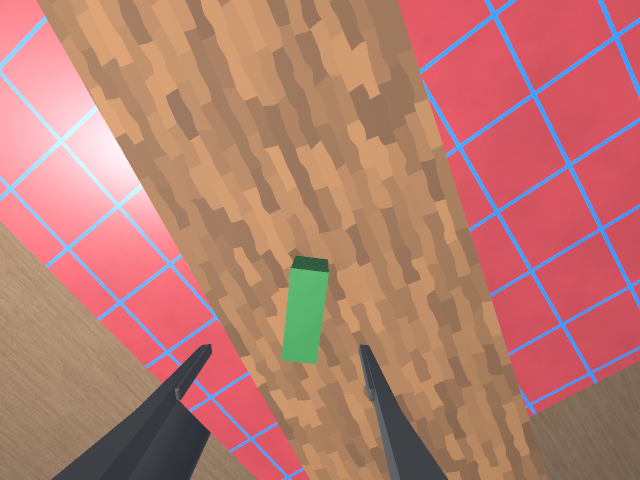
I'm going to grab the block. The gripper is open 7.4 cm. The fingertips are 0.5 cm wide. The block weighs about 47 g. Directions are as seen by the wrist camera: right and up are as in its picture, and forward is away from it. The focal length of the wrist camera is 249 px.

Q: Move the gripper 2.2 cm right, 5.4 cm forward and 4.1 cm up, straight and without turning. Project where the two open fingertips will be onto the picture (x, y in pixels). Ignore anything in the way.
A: [275, 259] and [378, 259]

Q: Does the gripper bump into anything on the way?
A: No
